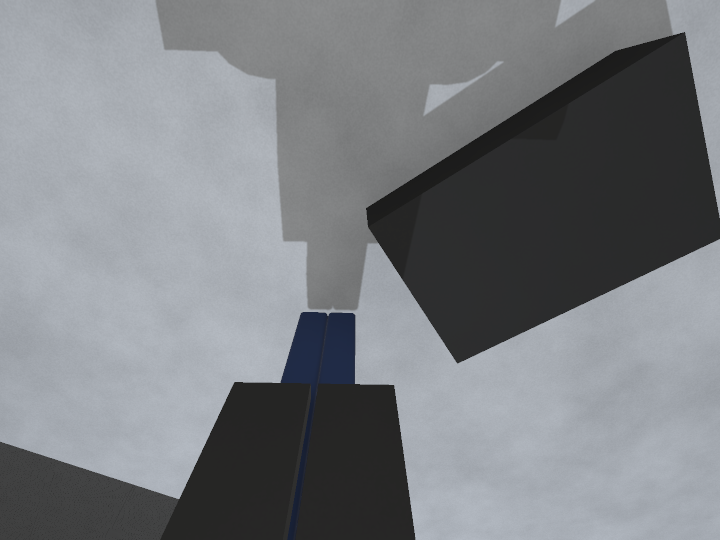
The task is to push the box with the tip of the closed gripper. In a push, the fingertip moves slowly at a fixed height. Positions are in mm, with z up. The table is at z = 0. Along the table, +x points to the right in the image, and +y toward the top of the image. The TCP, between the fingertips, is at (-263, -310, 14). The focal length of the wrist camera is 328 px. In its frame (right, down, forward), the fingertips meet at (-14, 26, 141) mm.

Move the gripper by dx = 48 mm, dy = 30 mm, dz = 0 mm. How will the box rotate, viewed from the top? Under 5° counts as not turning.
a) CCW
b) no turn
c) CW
b

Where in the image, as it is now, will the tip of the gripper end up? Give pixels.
(447, 265)

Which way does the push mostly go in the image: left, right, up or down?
right
